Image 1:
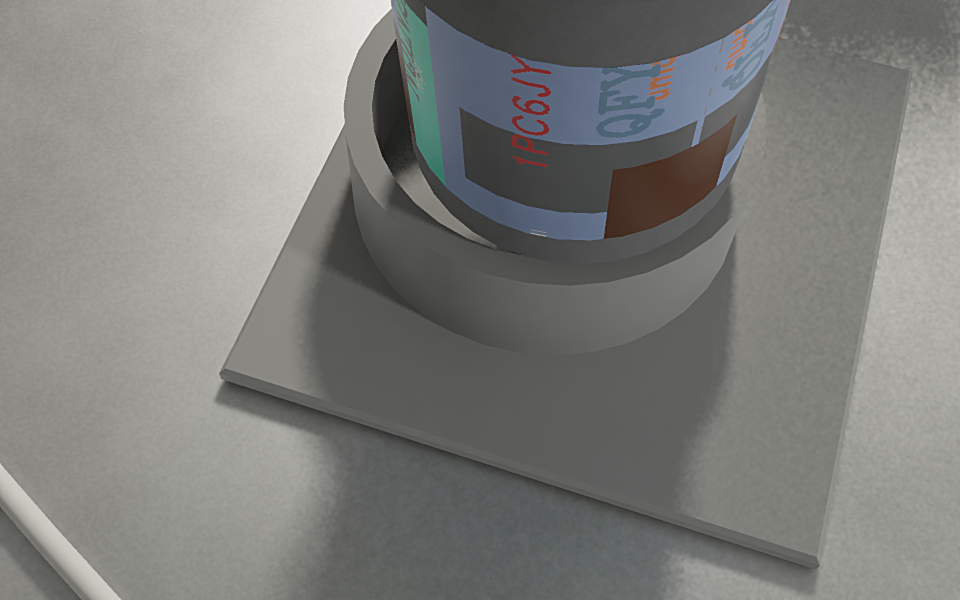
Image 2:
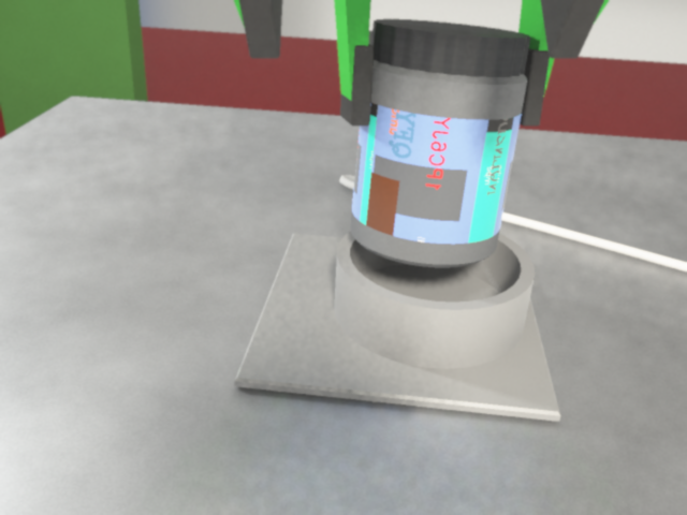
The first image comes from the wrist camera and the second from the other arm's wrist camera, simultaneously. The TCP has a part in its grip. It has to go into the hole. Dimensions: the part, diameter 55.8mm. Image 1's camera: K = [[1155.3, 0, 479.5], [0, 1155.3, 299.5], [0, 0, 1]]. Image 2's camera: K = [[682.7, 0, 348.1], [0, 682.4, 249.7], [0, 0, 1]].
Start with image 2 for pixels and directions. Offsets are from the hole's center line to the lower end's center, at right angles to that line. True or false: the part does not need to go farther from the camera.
True
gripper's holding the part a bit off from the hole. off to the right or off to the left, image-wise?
to the left
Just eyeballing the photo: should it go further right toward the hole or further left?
It should go further right.
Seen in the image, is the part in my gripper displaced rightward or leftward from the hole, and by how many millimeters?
Leftward, 5 mm
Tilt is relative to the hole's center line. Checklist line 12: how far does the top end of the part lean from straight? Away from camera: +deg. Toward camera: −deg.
5°
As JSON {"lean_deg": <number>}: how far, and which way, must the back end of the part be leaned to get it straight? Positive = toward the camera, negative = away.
{"lean_deg": 5}
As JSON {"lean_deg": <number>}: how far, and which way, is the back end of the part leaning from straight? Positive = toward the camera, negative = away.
{"lean_deg": -5}
